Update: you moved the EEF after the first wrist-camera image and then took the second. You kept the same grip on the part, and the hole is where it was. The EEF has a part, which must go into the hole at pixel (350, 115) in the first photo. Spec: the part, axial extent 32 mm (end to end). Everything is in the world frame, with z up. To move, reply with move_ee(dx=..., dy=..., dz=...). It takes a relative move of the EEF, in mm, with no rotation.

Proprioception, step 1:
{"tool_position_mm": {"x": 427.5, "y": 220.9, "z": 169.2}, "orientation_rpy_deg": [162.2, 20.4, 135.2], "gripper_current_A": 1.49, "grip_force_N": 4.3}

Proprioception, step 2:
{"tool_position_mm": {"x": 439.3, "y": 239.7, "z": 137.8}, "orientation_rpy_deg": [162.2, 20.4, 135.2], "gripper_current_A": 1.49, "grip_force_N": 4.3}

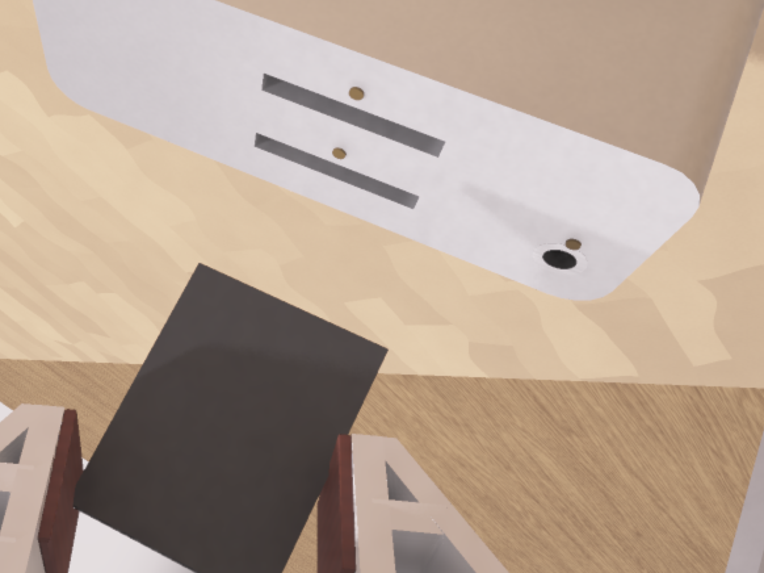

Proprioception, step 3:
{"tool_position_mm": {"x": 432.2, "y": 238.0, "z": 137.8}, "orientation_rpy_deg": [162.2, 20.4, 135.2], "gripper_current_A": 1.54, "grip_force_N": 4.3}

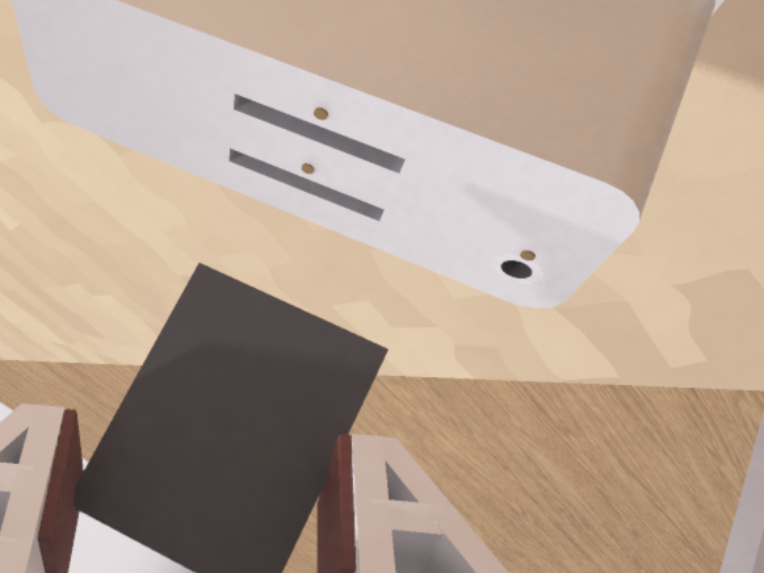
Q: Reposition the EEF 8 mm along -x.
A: move_ee(dx=-8.0, dy=0.0, dz=0.0)
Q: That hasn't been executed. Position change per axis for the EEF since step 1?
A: {"x": 4.7, "y": 17.1, "z": -31.4}
